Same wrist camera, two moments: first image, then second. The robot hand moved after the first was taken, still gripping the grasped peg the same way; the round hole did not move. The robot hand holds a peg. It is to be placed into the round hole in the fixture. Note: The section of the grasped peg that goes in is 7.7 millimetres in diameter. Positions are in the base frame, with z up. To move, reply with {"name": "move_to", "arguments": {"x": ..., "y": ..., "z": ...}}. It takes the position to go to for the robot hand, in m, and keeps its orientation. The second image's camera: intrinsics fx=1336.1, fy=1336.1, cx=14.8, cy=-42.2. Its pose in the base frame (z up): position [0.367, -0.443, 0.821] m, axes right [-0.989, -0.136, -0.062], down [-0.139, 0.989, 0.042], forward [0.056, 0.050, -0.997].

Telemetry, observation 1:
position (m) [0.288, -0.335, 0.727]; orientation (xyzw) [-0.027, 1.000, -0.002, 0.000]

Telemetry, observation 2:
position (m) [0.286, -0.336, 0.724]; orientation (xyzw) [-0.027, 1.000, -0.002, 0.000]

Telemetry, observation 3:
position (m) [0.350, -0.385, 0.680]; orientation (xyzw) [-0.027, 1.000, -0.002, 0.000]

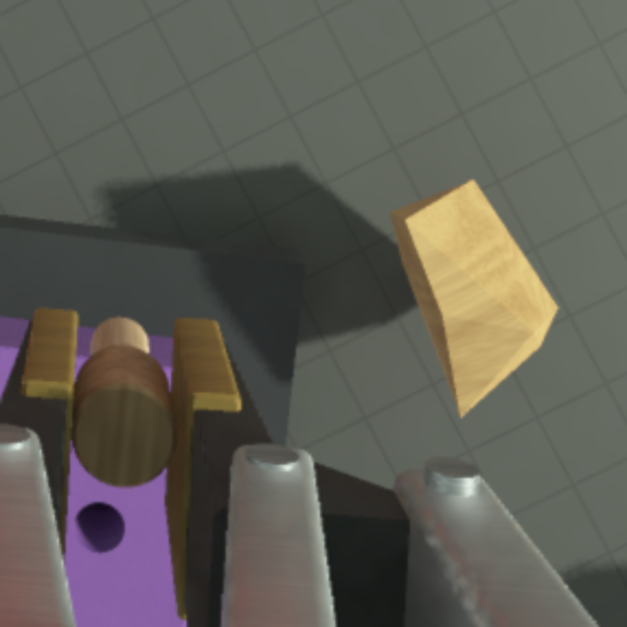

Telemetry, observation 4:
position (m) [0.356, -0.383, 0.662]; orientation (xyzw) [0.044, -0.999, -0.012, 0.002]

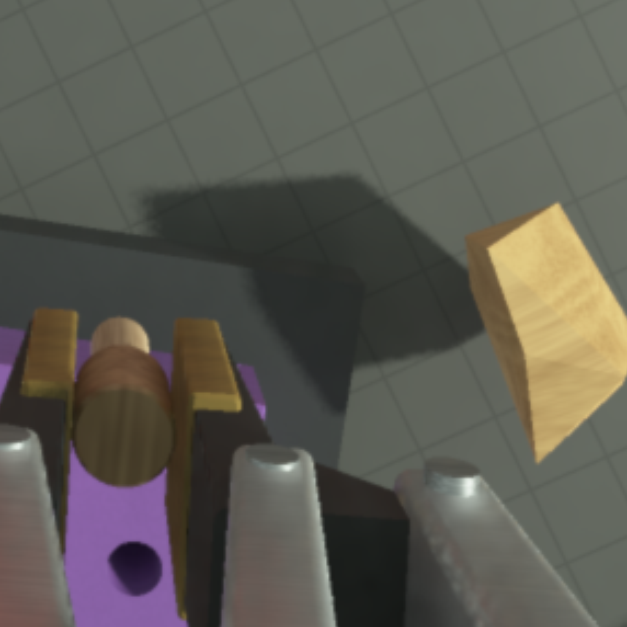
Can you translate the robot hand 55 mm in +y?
{"name": "move_to", "arguments": {"x": 0.356, "y": -0.328, "z": 0.662}}
